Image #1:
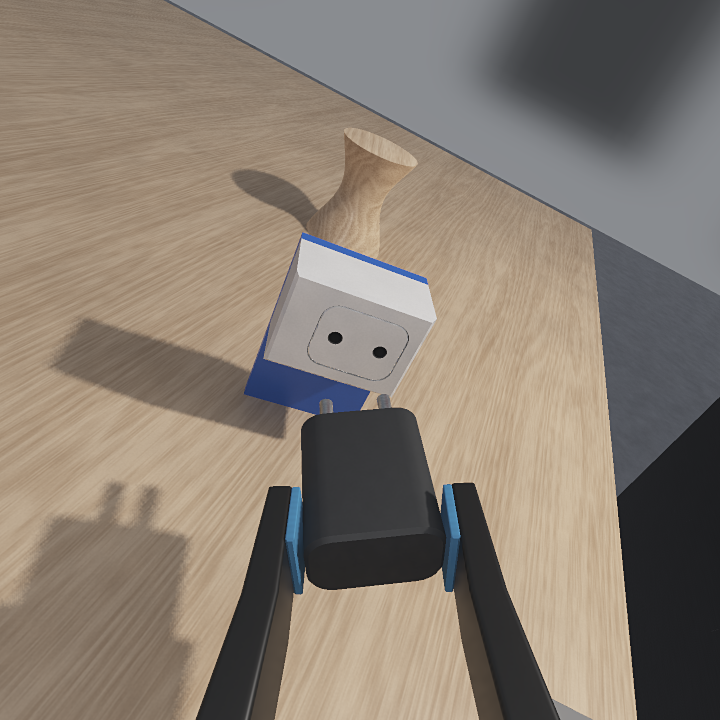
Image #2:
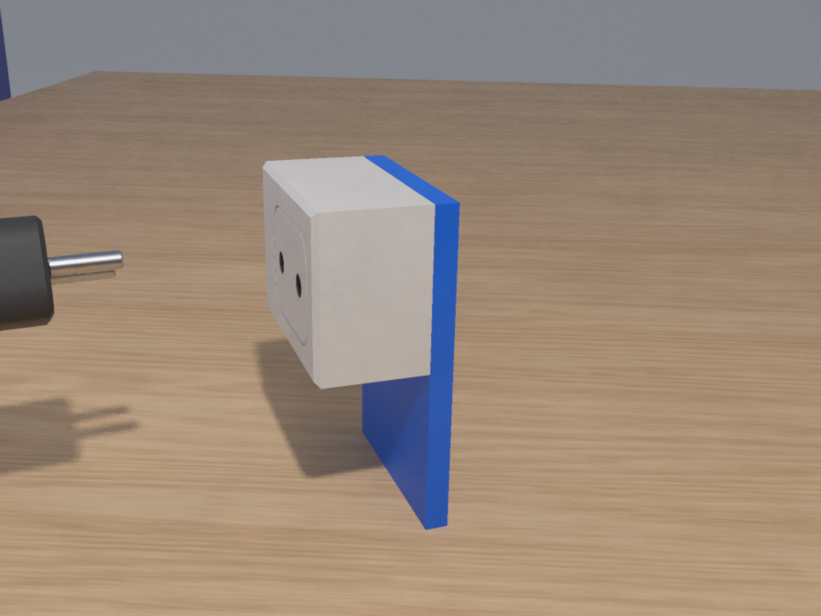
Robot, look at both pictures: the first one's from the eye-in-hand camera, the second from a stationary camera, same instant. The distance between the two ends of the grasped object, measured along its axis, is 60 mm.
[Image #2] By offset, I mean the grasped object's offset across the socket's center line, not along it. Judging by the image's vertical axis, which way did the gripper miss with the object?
Up
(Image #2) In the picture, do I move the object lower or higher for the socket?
Move it lower in the picture.
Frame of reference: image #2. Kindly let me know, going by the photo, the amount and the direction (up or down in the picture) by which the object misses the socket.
Up, 5.8 mm
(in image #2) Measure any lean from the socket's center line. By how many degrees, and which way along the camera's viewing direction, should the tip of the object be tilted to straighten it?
4° toward the camera
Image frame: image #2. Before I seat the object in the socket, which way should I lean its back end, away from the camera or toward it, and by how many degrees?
Away from the camera, by 4 degrees.
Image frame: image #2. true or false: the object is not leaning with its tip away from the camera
false
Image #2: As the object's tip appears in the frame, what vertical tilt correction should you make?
Tip tilted down
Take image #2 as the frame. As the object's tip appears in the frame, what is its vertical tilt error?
Tip tilted up
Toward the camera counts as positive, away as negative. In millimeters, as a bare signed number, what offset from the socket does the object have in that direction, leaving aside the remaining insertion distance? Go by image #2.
-2.3
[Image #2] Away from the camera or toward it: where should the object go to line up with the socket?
Toward it
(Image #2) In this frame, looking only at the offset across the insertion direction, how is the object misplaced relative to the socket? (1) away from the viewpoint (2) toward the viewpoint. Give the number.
1
